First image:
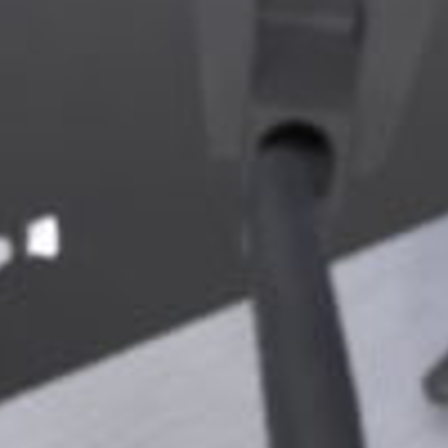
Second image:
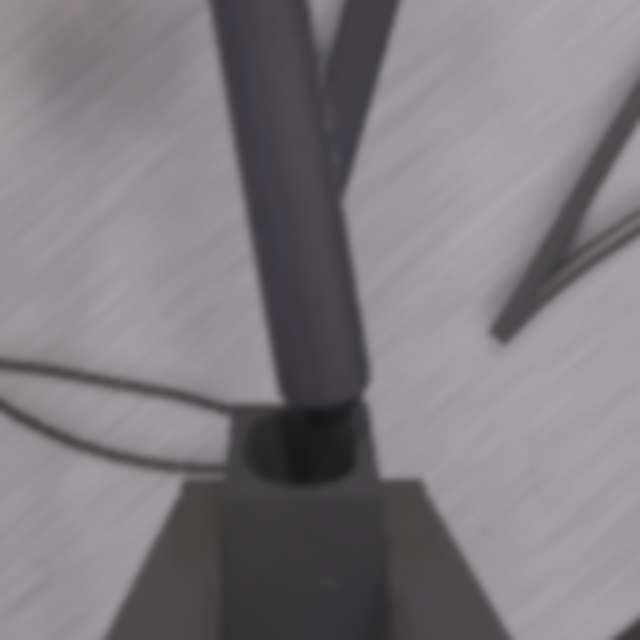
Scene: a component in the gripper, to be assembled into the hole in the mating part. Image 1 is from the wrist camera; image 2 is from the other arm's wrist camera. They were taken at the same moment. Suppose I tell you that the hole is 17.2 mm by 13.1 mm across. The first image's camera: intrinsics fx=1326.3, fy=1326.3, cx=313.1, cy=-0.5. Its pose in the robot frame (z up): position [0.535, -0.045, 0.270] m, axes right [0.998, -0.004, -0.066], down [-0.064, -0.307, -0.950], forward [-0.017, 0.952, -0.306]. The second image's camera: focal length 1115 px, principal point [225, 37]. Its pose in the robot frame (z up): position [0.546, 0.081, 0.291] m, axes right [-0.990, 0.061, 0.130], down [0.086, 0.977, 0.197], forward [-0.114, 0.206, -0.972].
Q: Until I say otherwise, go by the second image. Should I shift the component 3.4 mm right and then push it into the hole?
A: No. That move goes the wrong way. Tilt the component's tail end 8° right, pivoting on its leading end. Twist it 2° counterclockwise, as seen from its tail end. Shift the component 3.4 mm left. Then slide it straight in.

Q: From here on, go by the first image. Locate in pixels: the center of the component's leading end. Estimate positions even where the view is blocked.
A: [272, 177]

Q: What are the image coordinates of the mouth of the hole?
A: [294, 166]

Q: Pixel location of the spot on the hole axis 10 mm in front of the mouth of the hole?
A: [292, 196]

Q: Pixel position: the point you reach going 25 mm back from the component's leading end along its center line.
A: [287, 264]

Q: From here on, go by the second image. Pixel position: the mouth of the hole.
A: [300, 446]

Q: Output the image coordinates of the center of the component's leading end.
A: [329, 407]

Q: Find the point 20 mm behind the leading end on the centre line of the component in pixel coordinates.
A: [300, 239]

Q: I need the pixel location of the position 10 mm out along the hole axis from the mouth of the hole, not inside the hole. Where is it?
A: [298, 363]

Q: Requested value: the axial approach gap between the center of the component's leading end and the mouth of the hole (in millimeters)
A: 4.7

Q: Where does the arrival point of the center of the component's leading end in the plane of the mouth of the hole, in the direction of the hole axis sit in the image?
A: [330, 446]

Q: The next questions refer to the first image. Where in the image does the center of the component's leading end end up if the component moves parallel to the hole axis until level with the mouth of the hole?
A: [274, 164]
